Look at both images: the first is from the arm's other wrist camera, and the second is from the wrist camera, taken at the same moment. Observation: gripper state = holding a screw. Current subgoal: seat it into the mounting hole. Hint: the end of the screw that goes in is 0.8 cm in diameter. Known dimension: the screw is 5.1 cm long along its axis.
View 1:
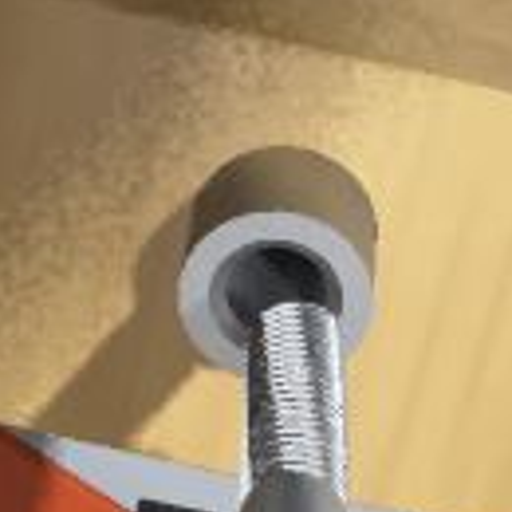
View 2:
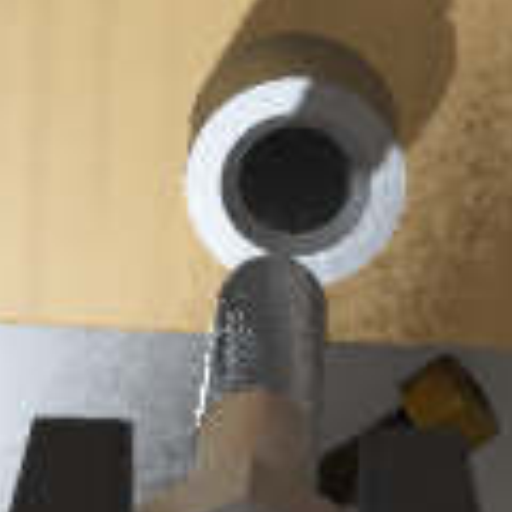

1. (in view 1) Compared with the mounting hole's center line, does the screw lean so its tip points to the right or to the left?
left
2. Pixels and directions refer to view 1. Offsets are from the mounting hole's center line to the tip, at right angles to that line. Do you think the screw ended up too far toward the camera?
Yes
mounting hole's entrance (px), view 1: (275, 299)
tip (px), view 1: (296, 342)
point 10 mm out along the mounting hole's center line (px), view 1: (269, 356)
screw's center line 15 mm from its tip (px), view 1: (294, 439)
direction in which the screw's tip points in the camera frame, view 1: [0.07, -0.49, 0.87]
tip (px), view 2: (272, 304)
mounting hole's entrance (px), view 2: (295, 185)
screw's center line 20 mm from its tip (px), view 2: (261, 410)
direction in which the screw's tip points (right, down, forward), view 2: [0.09, -0.38, 0.92]
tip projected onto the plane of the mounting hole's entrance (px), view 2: (271, 237)
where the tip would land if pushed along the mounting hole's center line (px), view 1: (304, 260)
